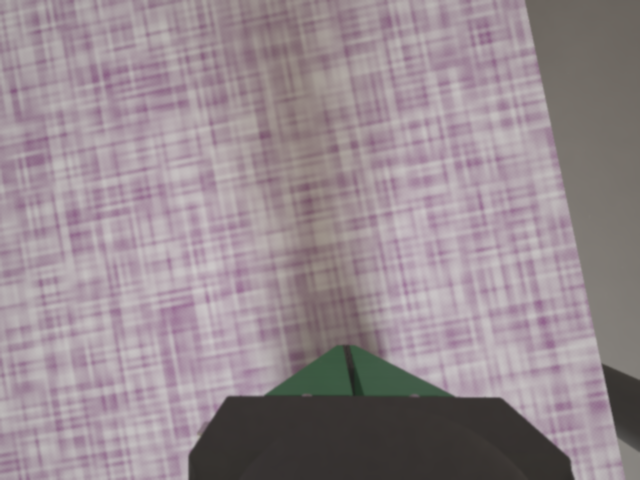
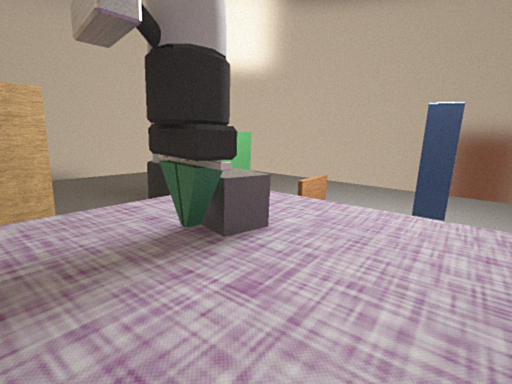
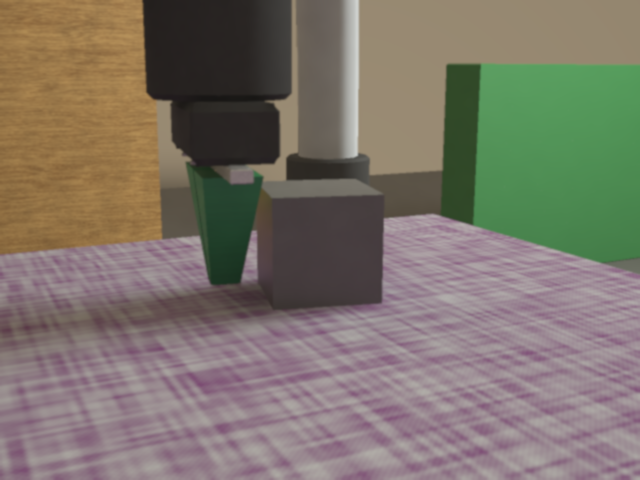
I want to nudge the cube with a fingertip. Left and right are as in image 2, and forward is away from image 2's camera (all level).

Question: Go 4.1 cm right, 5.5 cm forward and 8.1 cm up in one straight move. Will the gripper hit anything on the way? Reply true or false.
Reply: true
